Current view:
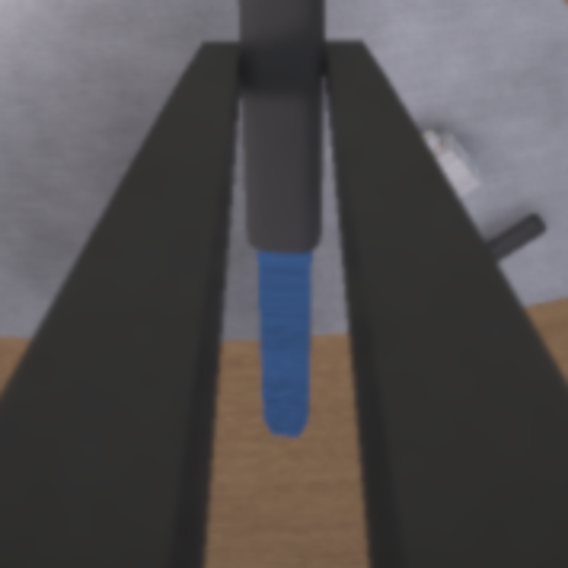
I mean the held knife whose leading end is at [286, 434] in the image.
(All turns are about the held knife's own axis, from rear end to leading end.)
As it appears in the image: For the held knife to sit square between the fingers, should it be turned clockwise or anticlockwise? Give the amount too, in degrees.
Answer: 6 degrees anticlockwise
